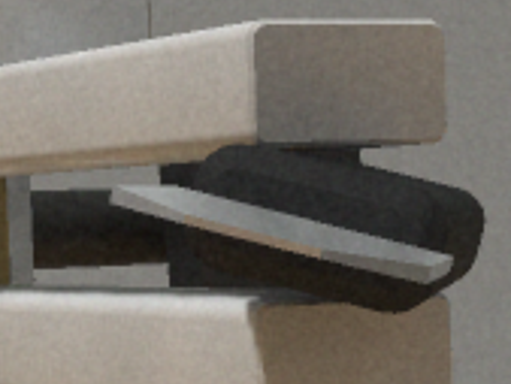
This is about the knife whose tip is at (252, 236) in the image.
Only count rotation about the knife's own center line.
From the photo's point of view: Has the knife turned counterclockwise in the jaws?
No
